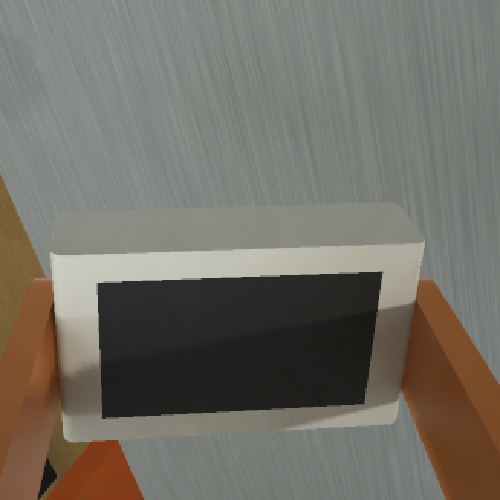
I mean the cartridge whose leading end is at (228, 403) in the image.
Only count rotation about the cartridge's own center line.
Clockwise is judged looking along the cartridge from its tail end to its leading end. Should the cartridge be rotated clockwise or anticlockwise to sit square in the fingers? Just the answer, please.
Clockwise

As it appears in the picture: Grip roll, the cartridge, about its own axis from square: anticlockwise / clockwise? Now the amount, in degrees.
Anticlockwise, 4.8°

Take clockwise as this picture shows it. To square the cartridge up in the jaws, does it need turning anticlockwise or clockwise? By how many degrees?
Clockwise, 4.8°

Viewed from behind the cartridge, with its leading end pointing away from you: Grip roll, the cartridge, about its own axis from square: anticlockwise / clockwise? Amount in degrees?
Anticlockwise, 4.8°
